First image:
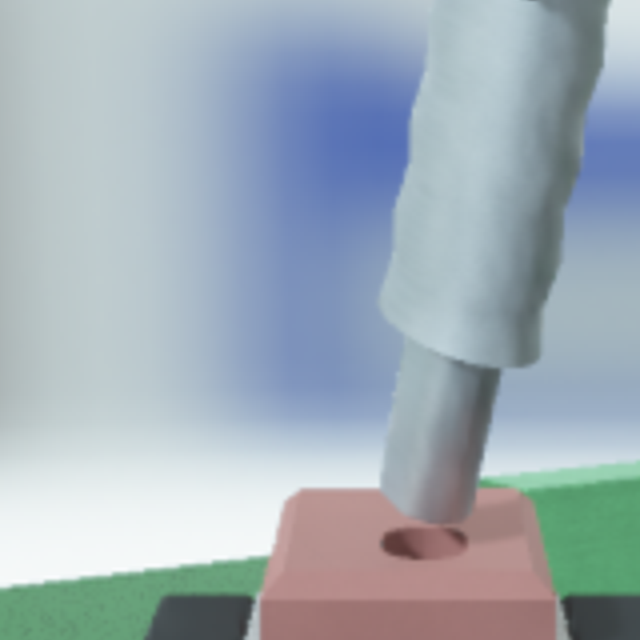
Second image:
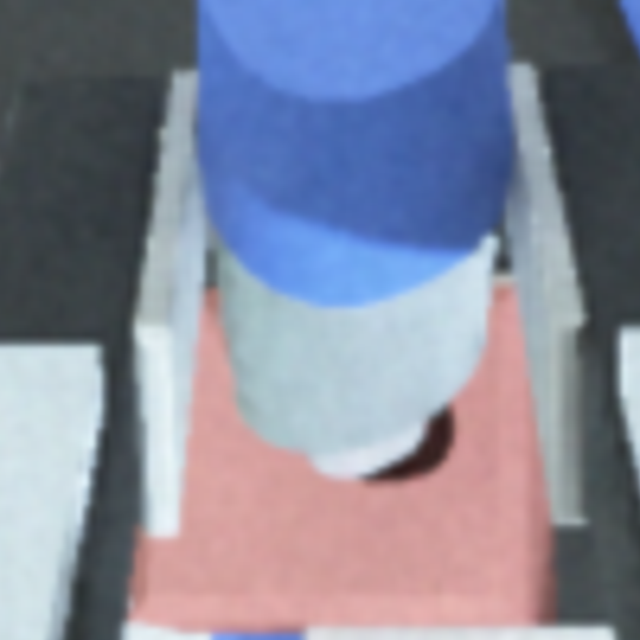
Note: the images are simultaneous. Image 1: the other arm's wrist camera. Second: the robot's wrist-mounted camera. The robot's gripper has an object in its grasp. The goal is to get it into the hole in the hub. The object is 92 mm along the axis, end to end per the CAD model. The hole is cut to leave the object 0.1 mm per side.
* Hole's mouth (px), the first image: [424, 542]
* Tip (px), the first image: [424, 500]
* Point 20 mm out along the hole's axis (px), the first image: [425, 347]
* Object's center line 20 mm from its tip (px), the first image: [460, 316]
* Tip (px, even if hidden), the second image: [362, 423]
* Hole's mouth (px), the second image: [387, 428]
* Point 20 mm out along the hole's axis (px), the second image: [343, 400]
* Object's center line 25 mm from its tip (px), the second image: [359, 330]
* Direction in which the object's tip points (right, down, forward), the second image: [0.02, 0.46, 0.89]
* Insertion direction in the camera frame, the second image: [0.20, 0.30, 0.93]
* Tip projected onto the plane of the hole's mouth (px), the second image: [370, 428]
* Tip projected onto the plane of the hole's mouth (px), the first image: [424, 538]
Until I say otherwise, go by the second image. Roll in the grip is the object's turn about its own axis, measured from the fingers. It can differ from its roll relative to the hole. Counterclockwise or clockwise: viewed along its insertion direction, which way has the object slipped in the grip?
It has slipped counterclockwise in the grip.
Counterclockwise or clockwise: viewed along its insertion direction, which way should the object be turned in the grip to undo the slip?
It should be turned clockwise in the grip.
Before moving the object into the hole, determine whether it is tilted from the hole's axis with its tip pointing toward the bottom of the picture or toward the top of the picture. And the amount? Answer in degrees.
10° down
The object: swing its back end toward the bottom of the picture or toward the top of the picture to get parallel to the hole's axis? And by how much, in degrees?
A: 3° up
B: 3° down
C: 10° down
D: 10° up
C
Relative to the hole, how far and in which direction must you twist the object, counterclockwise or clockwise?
Twist it 28° clockwise.
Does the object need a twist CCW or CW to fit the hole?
It needs a 28° twist CW.
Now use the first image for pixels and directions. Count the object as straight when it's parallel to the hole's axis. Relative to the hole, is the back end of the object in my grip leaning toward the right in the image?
Yes
